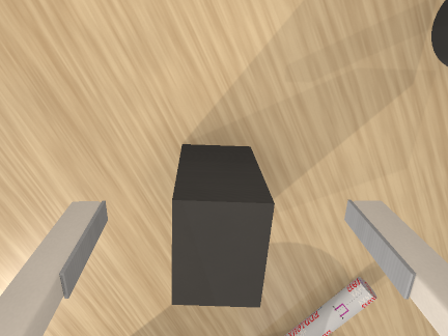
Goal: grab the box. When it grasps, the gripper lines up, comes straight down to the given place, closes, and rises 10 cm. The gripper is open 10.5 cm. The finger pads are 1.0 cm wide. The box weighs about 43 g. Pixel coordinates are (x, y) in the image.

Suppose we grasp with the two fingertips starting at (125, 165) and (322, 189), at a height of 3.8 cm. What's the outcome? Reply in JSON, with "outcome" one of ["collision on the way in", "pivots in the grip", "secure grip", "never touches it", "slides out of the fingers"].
{"outcome": "secure grip"}
